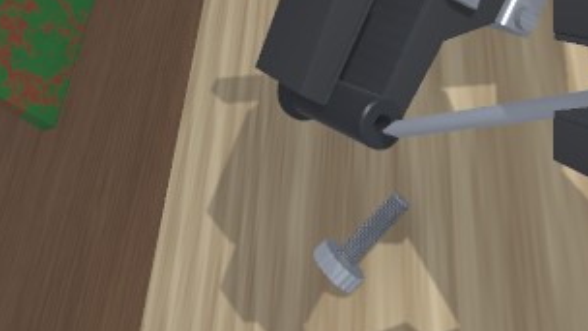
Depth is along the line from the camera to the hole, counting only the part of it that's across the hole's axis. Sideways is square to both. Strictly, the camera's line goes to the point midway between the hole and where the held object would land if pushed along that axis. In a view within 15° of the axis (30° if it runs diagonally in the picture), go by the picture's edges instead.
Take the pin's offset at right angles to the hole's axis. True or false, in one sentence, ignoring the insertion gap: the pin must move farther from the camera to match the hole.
True, it must move farther from the camera.

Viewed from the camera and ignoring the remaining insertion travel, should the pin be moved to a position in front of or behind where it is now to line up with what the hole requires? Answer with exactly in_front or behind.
behind

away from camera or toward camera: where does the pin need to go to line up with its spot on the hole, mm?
away from camera, 0.8 mm

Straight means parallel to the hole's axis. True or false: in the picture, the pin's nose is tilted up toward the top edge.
False

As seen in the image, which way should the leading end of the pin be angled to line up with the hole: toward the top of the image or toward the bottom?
top

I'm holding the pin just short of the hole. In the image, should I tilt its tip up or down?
Up

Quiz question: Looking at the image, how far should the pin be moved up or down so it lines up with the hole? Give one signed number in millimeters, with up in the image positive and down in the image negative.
+1.0 mm
